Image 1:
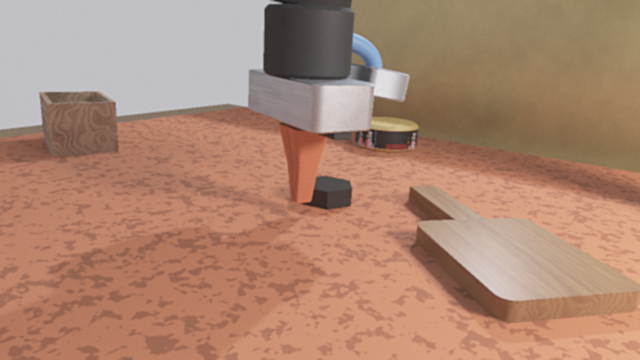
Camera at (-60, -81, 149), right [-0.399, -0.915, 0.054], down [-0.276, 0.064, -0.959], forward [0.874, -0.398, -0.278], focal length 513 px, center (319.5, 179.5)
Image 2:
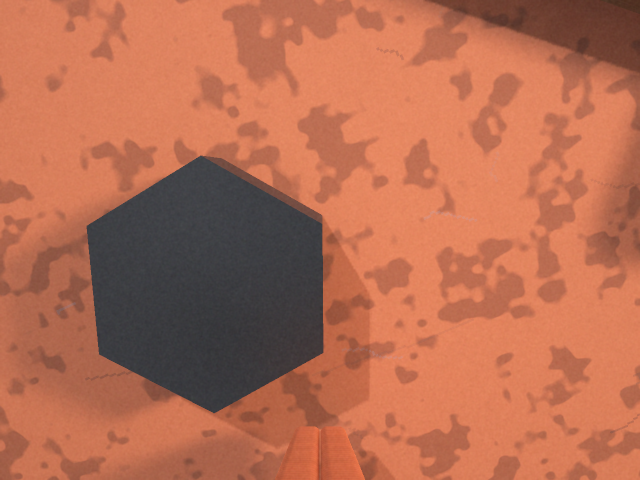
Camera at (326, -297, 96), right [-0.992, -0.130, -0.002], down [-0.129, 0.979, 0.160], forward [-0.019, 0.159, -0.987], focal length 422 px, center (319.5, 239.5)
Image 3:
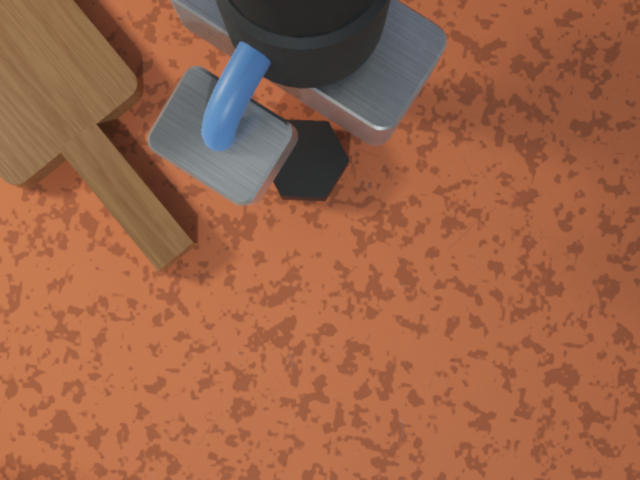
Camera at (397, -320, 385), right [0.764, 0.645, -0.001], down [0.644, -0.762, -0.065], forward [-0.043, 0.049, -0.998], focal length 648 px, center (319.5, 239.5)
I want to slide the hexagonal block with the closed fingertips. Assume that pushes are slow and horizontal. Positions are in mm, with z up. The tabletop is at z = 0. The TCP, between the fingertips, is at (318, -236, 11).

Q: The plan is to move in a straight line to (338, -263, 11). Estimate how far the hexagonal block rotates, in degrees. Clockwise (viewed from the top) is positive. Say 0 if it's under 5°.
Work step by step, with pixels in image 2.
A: The push goes from (320, 453) to (240, 327).
In image 2, it goes mostly up.
The center of mass is at (218, 280). Projected to the push's height, it's at (214, 283).
The push's line passes through the center of mass.
Pushing up, through the center of mass, slides it with almost no turn.
Answer: 0
